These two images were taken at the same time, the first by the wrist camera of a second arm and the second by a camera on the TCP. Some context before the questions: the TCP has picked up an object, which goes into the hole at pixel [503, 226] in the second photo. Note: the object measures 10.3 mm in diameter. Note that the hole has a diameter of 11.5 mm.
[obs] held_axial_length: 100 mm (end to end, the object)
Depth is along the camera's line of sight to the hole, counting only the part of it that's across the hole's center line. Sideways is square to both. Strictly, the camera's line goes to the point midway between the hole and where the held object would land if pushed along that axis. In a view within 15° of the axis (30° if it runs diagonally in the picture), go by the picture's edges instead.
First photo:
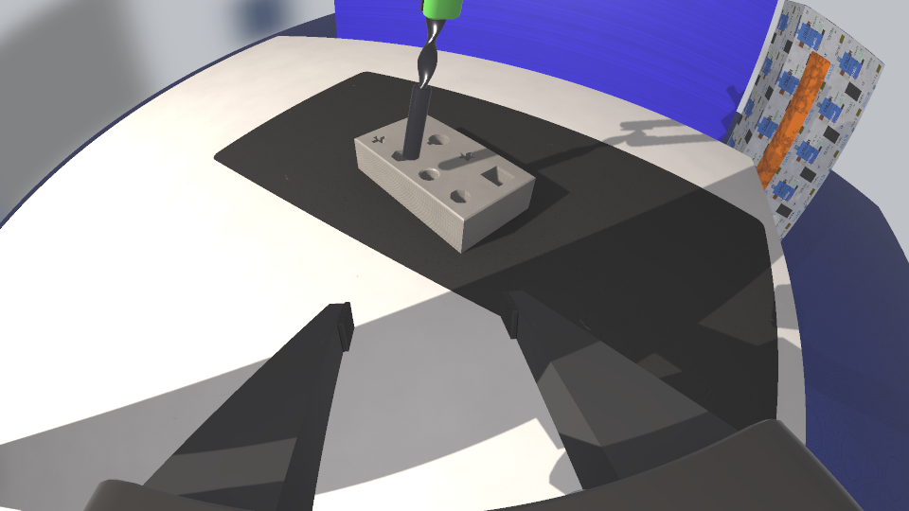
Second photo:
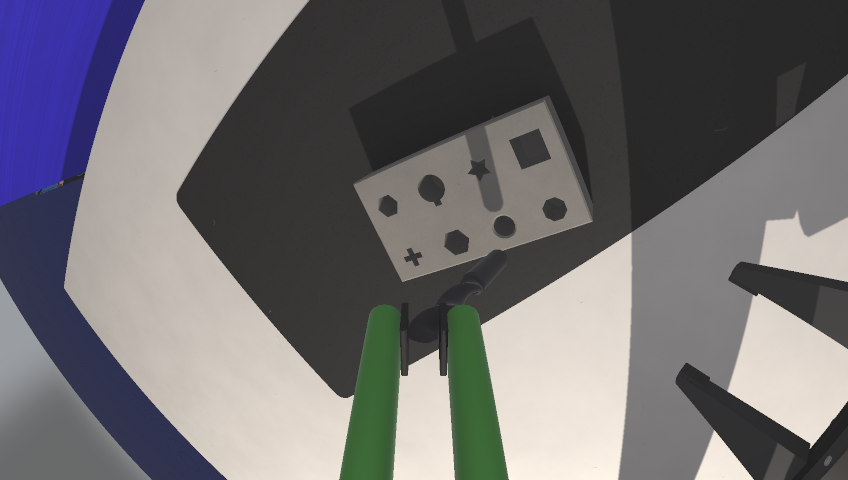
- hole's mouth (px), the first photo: [429, 174]
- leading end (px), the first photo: [410, 157]
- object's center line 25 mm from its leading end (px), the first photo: [416, 118]
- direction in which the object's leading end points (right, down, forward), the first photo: [-0.20, 0.72, 0.67]
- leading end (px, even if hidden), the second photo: [498, 258]
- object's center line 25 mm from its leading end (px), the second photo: [485, 271]
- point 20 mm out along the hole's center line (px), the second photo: [496, 241]
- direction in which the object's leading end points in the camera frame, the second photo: [0.39, -0.20, 0.90]
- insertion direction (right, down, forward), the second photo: [0.34, -0.38, 0.86]
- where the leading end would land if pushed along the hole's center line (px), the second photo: [503, 247]
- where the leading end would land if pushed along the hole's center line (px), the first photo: [411, 177]
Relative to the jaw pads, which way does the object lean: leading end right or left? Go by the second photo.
right
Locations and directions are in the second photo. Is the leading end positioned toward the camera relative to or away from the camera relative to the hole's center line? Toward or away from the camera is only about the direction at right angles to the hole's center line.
away
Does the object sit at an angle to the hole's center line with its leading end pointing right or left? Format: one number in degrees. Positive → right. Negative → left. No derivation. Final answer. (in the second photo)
7
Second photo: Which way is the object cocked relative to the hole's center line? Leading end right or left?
right
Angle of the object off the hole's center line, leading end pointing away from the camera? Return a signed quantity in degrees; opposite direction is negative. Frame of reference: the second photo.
9
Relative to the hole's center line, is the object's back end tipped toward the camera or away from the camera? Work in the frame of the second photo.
toward
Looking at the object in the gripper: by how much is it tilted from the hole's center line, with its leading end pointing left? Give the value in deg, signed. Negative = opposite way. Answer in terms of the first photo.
9
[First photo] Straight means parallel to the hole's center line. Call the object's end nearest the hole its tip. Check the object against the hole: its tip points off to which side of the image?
Left
